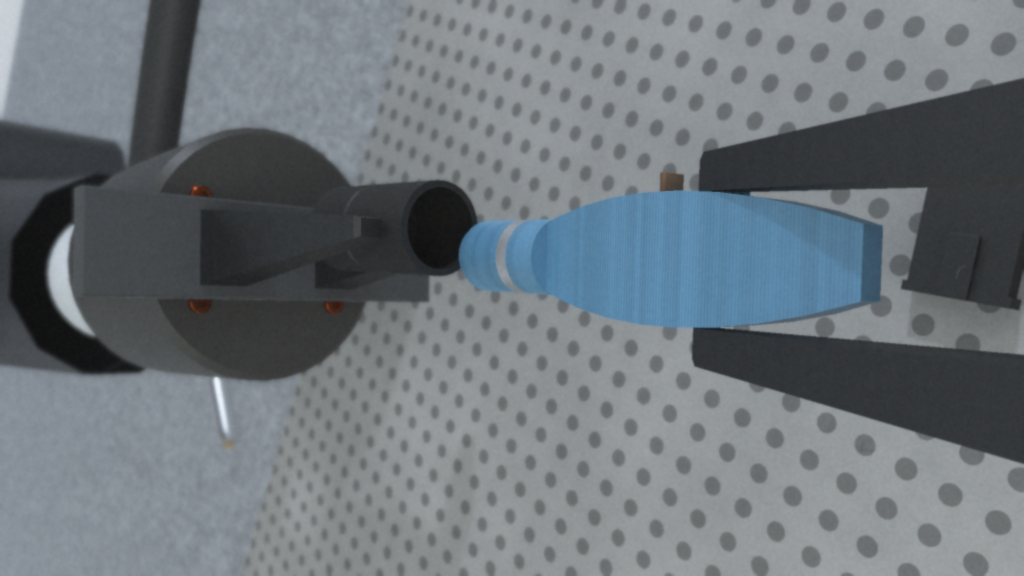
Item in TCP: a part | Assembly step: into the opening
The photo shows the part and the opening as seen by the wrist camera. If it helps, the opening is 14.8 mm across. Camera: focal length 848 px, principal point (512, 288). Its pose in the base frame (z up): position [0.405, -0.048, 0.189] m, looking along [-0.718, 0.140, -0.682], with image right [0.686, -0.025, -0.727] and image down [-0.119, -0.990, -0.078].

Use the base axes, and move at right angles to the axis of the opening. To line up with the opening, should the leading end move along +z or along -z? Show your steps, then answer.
Move toward the bottom of the picture ≈ -5.0 mm, along [-0.17, -0.98, -0.10]
Move to the far side ≈ -9.8 mm, along [0.03, 0.10, -0.99]
z: -5.0 × -0.1 + -9.8 × -0.99 = 10.2 mm
=> +z
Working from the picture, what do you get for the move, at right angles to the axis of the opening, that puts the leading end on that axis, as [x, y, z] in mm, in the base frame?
[0.6, 3.9, 10.3]
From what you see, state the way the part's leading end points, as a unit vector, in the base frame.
[-0.99, 0.16, -0.04]
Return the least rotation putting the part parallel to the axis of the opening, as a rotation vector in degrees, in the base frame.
[0, 2, 0]
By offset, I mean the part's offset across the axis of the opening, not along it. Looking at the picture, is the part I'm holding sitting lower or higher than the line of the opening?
lower
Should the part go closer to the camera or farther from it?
Closer
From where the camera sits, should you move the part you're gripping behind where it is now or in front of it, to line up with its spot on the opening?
In front
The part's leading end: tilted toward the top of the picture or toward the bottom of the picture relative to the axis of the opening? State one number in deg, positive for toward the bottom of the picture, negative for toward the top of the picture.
1
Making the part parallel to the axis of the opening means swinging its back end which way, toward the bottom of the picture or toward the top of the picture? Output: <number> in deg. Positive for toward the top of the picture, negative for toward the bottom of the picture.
-1
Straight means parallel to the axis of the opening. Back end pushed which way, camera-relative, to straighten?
Away from the camera.
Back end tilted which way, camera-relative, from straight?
Toward the camera.
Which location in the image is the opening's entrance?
(441, 228)
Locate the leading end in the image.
(483, 256)
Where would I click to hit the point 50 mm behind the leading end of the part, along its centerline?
(701, 260)
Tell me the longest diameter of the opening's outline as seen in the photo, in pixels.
82 px
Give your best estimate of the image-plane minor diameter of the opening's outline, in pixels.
65 px
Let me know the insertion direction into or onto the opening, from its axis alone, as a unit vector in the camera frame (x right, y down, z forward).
[-0.67, -0.05, 0.74]
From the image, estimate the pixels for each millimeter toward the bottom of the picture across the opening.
5.6
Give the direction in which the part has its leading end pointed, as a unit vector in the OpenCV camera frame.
[-0.65, -0.04, 0.76]
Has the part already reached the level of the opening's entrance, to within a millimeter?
Yes
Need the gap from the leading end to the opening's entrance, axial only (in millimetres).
0.3 mm
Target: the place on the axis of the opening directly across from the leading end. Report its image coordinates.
(442, 228)
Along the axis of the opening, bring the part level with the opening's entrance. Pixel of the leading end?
(482, 255)
